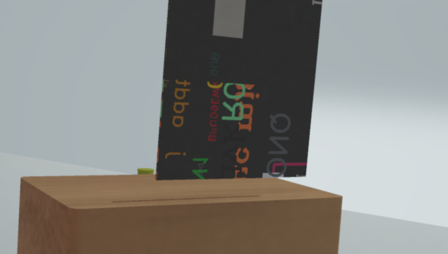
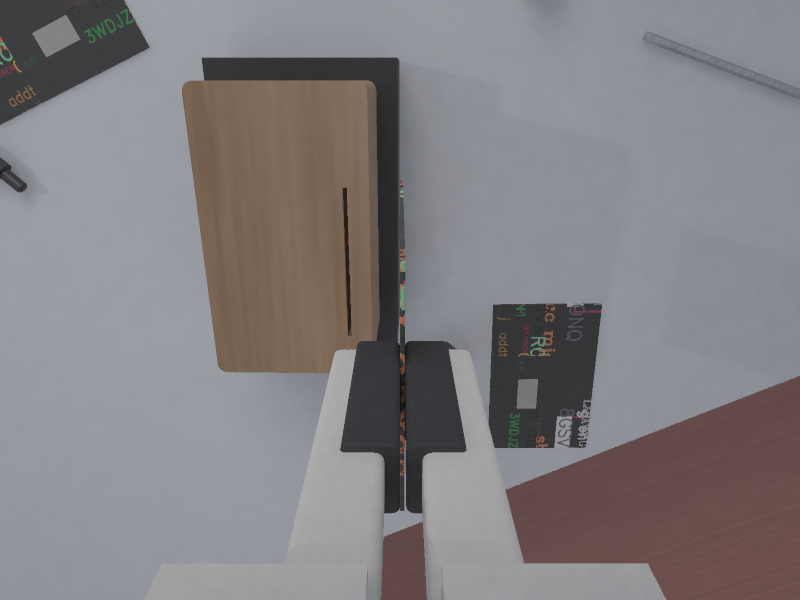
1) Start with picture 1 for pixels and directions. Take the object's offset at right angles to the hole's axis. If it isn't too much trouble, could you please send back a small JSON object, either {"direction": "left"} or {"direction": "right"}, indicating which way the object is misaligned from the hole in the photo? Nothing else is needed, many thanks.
{"direction": "right"}

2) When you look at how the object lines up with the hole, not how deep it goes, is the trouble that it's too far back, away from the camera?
No

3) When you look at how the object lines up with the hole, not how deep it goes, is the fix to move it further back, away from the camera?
Yes

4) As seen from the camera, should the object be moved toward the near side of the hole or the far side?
far
